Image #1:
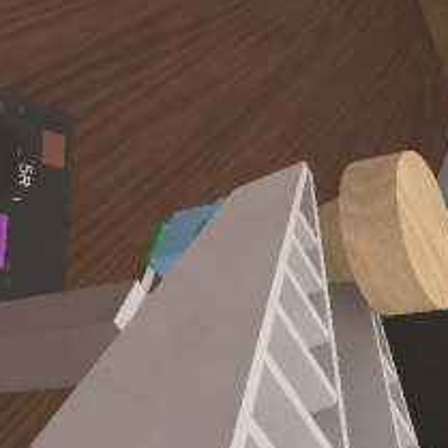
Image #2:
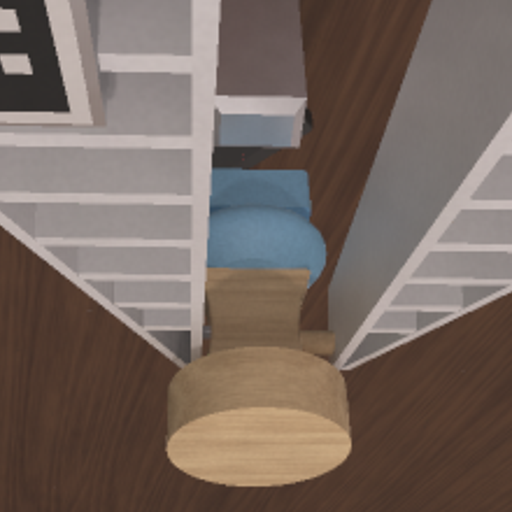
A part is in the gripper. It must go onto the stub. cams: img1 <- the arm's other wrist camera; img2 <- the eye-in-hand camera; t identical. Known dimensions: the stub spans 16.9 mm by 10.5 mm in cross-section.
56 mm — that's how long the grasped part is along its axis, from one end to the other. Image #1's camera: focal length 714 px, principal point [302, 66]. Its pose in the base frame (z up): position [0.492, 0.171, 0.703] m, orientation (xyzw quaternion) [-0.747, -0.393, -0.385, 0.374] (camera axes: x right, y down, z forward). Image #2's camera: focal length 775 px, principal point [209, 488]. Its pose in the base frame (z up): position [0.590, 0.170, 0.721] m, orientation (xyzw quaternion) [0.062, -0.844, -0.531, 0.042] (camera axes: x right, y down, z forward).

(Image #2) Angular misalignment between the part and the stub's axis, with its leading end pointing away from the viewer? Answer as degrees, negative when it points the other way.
0

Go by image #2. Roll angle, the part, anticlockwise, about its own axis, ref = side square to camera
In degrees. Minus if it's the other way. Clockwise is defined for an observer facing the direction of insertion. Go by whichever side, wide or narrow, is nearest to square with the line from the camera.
-6

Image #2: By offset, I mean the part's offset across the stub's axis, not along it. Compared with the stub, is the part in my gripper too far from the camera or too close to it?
It's too far from the camera.

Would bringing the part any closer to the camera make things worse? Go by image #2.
No
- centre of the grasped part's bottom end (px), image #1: [186, 269]
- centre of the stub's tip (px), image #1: [155, 327]
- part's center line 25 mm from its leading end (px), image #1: [284, 252]
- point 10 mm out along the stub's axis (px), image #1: [195, 322]
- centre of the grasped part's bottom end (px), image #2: [249, 198]
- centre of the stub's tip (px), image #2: [256, 130]
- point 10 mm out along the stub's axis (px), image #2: [258, 171]
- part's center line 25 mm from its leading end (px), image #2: [253, 300]
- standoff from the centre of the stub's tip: 0.2 mm
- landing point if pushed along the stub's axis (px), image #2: [249, 198]
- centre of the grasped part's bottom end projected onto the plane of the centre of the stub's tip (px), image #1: [185, 269]
